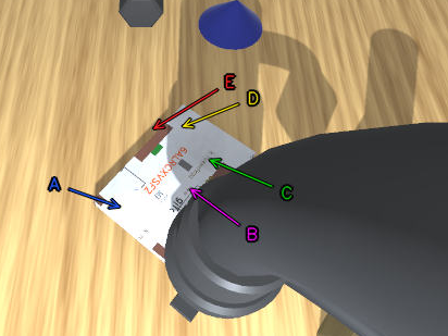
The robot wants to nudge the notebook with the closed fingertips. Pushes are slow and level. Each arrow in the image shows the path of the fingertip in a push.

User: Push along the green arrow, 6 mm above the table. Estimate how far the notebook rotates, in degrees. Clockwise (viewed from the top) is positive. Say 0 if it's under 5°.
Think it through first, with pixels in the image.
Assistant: The push goes from [272, 186] to [210, 160].
In the image, it goes mostly left.
The center of mass is at [176, 178].
The push's line passes above the center of mass.
Pushing left, above the center of mass, turns it counterclockwise.
Answer: -17
